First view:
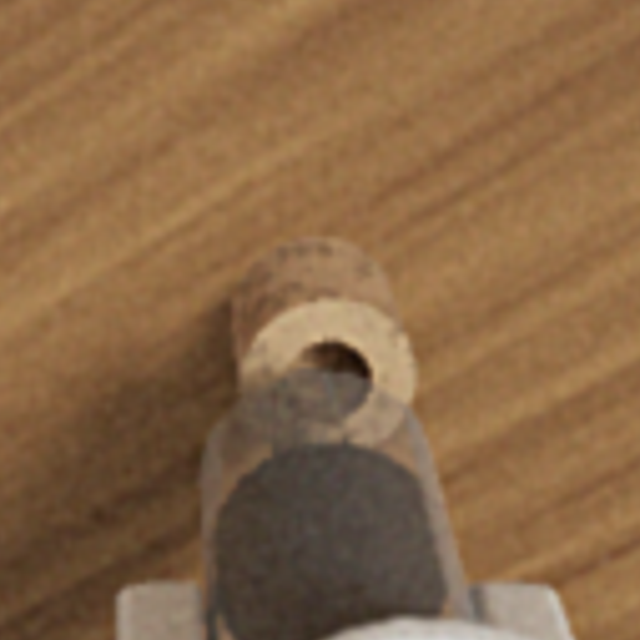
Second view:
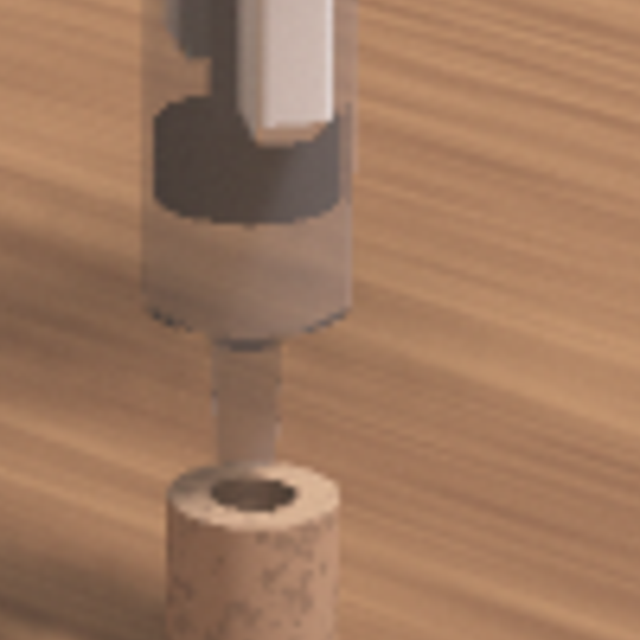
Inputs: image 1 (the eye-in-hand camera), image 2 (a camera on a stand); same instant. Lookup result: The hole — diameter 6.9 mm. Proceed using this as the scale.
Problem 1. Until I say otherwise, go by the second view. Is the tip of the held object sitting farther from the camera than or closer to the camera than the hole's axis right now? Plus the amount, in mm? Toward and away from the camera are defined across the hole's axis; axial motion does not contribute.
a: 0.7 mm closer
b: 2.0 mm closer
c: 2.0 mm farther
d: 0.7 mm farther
c
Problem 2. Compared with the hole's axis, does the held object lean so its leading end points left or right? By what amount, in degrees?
0°
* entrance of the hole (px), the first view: (328, 382)
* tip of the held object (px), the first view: (303, 396)
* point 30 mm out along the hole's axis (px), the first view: (376, 586)
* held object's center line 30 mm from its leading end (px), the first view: (334, 606)
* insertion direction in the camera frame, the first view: [0.00, -0.56, 0.83]
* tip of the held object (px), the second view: (245, 458)
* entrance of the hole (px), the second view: (253, 494)
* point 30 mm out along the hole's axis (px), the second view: (260, 132)
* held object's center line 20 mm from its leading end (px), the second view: (247, 216)
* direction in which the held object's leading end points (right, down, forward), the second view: [0.01, 0.95, 0.31]
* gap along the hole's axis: 2.2 mm
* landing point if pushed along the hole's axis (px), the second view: (244, 484)
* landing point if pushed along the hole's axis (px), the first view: (300, 383)
